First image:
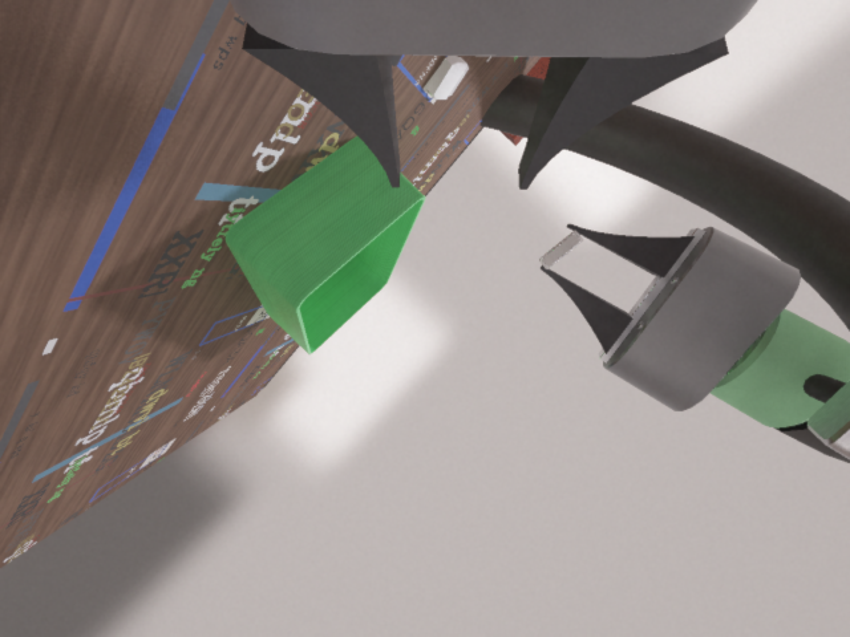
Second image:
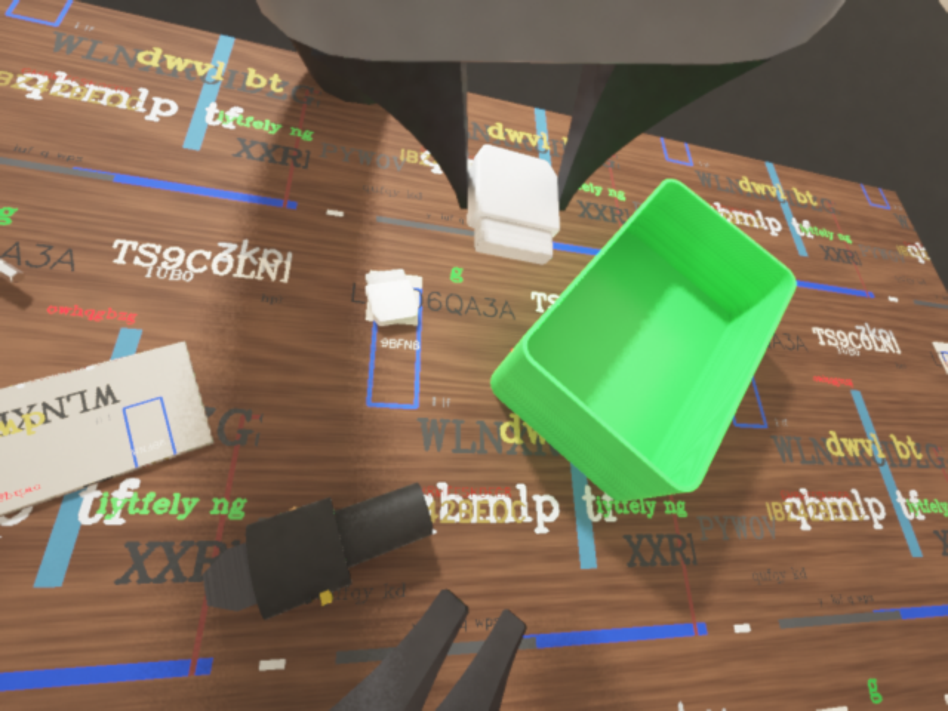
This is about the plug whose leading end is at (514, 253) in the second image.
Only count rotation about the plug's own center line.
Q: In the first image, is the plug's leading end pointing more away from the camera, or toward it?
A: Toward

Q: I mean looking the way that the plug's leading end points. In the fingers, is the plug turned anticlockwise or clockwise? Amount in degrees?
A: 19 degrees anticlockwise

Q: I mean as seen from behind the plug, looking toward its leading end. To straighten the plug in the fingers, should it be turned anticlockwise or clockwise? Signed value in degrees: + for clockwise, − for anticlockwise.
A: 19
